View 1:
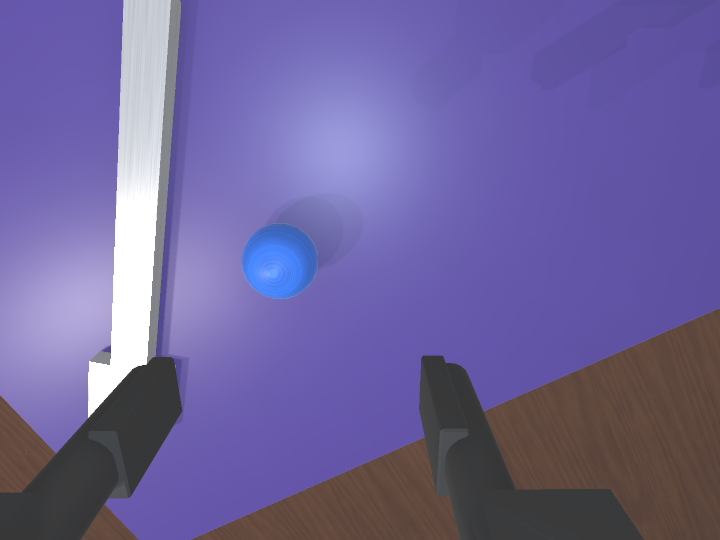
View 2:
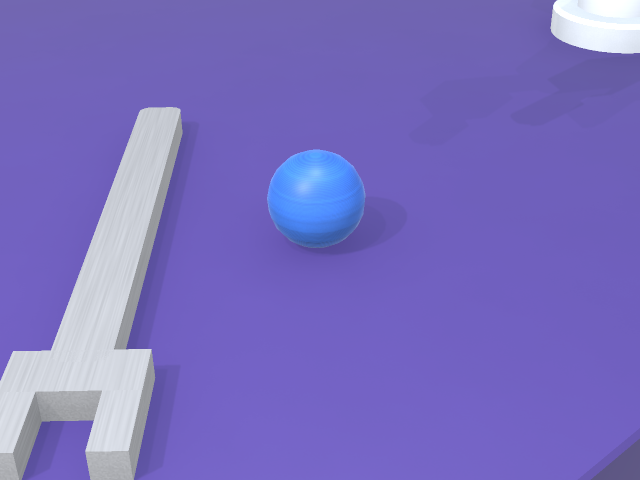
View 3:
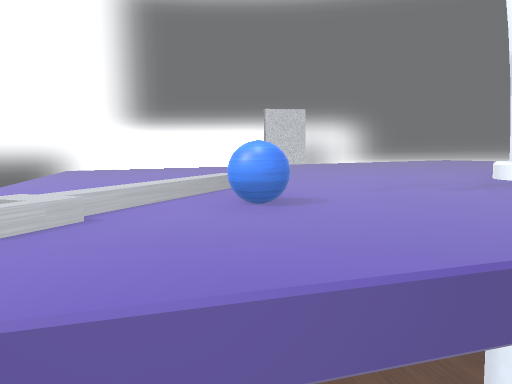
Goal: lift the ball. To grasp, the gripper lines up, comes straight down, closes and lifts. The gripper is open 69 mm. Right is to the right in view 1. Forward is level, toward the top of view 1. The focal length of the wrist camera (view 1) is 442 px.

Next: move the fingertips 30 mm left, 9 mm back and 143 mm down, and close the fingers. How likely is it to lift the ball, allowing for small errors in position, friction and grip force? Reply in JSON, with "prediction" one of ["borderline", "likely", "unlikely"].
{"prediction": "likely"}

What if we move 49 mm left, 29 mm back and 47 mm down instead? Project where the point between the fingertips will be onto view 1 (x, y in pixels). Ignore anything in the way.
[196, 380]

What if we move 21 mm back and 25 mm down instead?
[311, 395]

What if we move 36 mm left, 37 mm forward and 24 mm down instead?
[188, 236]

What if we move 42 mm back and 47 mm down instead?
[318, 406]
